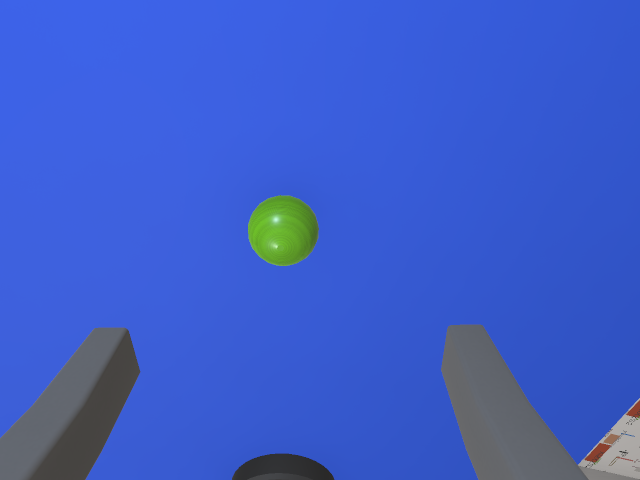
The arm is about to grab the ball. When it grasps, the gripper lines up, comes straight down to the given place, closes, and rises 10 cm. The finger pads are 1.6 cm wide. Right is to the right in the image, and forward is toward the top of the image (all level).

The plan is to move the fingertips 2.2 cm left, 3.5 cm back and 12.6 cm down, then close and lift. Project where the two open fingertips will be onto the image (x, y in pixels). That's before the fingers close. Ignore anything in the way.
(193, 237) and (340, 236)

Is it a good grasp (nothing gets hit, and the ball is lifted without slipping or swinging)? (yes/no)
yes

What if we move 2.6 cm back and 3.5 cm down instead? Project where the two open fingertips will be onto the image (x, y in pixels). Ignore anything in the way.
(185, 338) and (410, 336)

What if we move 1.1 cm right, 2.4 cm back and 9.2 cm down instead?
(243, 250) and (414, 248)

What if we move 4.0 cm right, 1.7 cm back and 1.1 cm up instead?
(290, 431) and (605, 430)

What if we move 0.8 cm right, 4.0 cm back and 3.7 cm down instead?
(214, 363) and (428, 362)
